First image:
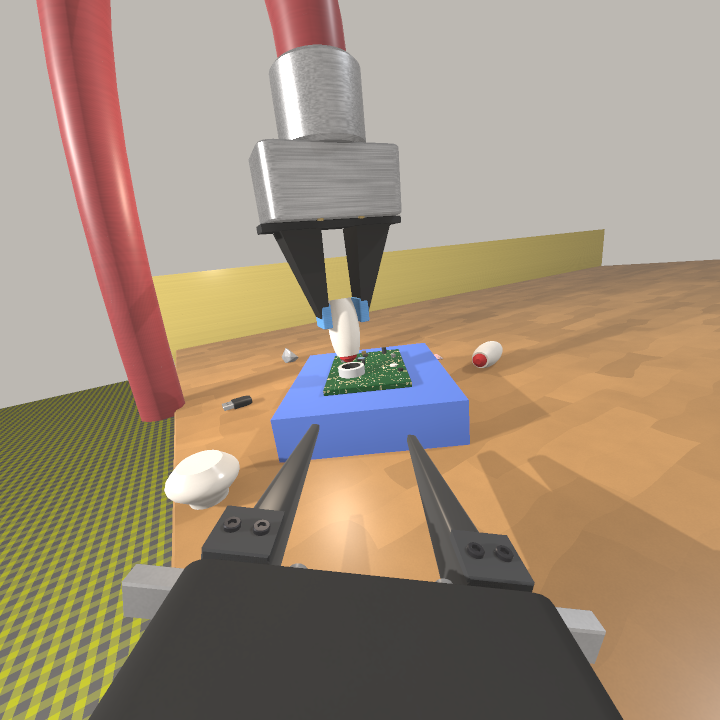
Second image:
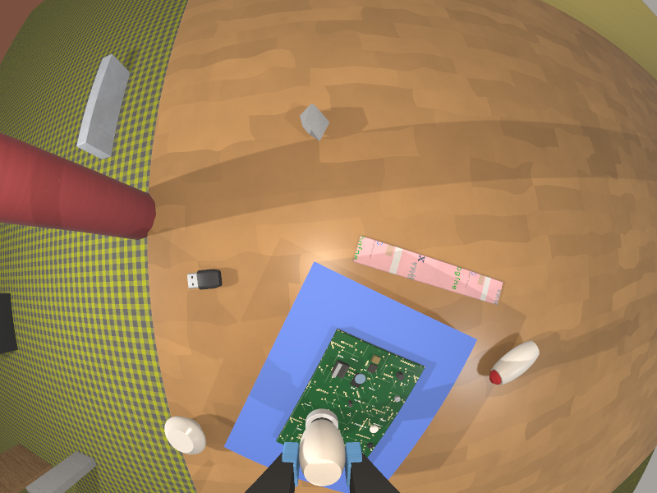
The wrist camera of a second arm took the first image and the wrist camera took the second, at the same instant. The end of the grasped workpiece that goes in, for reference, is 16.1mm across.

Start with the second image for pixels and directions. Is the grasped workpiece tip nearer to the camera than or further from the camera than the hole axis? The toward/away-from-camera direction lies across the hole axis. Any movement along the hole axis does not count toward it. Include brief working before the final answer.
The second image: leading end at [321, 427], hole at [321, 427]
The first image: leading end at [349, 361], hole at [351, 365]
Let g be the gap along the axis, d the offset away from the second image's camera, and s the offset to the right in the second image
s ≈ -0.2 mm
In the second image it looks 0.0 mm out along the axis: 0.55 g + 0.84 d = 0.0
In the first image it looks 4.1 mm out along the axis: 0.96 g - 0.27 d + 0.11 s = 4.1
Solving: g = 3.6 mm, d = -2.4 mm
Final answer: Nearer
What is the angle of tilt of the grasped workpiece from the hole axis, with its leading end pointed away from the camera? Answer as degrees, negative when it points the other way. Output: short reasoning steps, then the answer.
Leading end at [321, 427]
50 mm back along its center line: [322, 465]
If it were straight, that would be at [321, 471]
The difference has a component of 5.9 px nearer to the camera
At about 1.21 px/mm, that's 5.9 / 1.21 = 4.9 mm
Its back end leans asin(4.9 / 50) = 6° that way, so its leading end points further from the camera
Final answer: 6
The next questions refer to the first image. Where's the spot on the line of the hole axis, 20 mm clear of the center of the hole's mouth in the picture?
[348, 344]
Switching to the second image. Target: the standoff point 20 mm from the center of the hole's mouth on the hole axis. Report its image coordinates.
[321, 442]
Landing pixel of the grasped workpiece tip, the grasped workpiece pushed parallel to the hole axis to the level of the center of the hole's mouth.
[321, 424]
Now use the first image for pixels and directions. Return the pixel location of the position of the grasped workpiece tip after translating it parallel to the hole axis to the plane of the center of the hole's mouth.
[349, 365]
